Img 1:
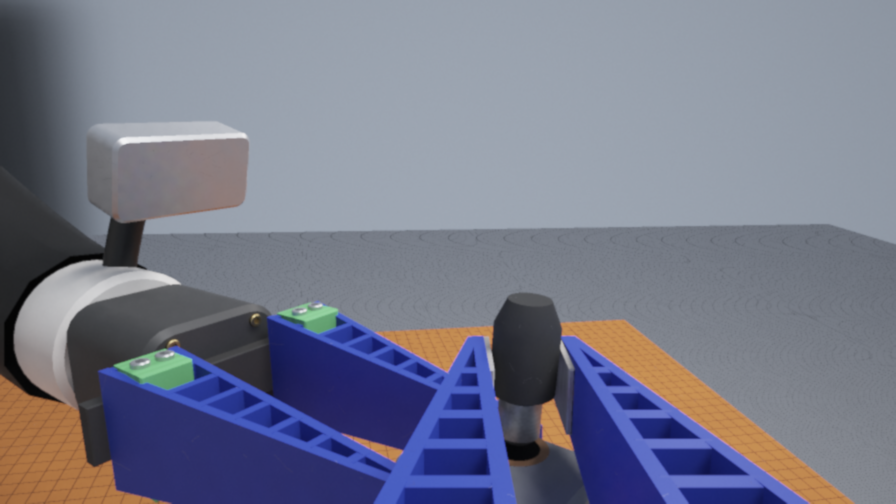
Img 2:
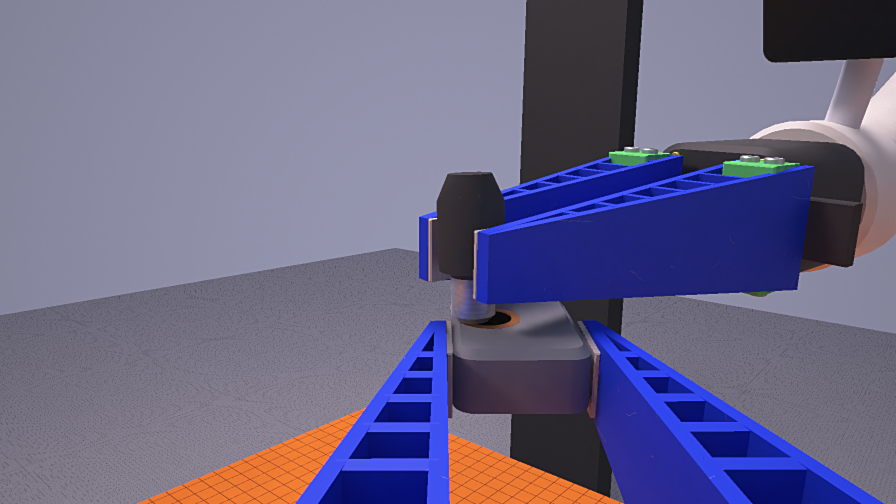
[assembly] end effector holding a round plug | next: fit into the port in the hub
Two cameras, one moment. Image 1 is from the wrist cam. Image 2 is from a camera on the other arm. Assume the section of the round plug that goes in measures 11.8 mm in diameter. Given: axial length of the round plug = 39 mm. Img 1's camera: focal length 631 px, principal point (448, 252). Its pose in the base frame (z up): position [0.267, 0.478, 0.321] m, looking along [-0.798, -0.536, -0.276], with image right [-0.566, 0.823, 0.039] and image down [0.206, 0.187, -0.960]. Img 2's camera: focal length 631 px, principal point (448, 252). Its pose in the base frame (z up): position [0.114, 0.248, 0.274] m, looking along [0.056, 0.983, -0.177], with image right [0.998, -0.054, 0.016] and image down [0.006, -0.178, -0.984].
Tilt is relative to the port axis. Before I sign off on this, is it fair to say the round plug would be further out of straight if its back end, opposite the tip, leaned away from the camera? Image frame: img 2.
Yes
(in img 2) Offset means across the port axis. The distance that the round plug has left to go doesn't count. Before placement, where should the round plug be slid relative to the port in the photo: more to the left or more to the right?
It should be slid more to the right.
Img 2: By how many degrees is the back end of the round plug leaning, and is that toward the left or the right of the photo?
2.1°, toward the left.
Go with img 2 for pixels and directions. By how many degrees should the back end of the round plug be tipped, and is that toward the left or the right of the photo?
2.1°, toward the right.
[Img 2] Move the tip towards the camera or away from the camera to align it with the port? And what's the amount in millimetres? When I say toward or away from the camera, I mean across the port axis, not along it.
2.5 mm away
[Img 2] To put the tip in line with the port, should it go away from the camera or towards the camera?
Away
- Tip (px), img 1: (517, 437)
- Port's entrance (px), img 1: (516, 447)
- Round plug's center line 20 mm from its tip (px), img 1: (523, 368)
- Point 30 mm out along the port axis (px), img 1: (520, 340)
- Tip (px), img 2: (473, 319)
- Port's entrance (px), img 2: (488, 317)
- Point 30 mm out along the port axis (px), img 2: (490, 209)
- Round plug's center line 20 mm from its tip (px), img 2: (471, 246)
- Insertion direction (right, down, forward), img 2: [0.00, 0.97, 0.22]
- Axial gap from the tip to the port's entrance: 0.4 mm
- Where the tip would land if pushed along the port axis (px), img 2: (473, 320)
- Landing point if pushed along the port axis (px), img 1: (517, 438)
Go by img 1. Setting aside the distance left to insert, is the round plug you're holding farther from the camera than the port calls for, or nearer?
Farther
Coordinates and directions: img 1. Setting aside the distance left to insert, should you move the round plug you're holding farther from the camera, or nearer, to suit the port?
Nearer
